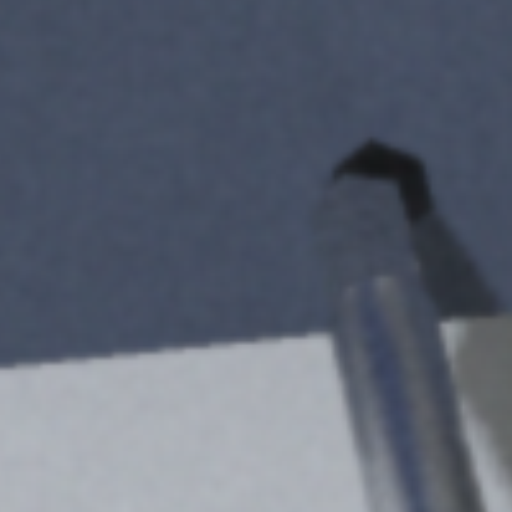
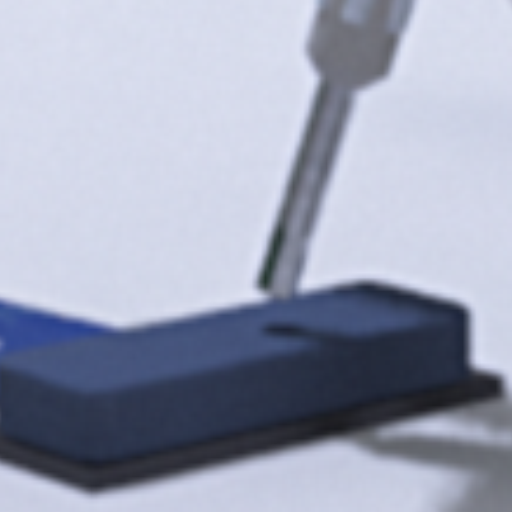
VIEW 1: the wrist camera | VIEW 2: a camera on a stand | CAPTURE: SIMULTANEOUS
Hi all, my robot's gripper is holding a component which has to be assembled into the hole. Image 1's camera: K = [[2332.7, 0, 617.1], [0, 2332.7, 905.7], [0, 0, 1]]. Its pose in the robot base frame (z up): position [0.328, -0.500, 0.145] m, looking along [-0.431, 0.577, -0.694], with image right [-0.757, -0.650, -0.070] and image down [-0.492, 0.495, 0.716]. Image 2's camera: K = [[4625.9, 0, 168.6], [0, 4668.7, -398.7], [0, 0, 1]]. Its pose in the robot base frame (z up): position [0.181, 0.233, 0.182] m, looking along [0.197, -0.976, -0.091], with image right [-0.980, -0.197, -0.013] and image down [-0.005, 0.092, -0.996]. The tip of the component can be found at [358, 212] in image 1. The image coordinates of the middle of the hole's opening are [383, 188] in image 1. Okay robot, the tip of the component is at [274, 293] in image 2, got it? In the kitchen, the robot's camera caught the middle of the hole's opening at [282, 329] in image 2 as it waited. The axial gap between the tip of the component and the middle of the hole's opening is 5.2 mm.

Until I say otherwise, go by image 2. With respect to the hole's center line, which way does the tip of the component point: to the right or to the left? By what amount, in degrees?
18 degrees left

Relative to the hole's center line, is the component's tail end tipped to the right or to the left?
Right

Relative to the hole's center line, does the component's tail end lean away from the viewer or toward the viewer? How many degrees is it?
1 degree away

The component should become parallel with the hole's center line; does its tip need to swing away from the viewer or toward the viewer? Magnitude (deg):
1 degree away

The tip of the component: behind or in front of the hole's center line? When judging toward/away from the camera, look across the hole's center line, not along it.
Behind

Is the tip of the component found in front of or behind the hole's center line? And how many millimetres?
0.7 mm behind
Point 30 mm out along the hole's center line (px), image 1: [304, 471]
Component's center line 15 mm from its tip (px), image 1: [395, 378]
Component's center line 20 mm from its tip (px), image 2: [314, 164]
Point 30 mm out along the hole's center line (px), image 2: [280, 127]
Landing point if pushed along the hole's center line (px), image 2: [274, 328]
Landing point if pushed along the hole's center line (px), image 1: [370, 170]

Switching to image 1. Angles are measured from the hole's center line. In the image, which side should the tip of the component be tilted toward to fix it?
Right

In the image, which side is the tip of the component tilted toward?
Left
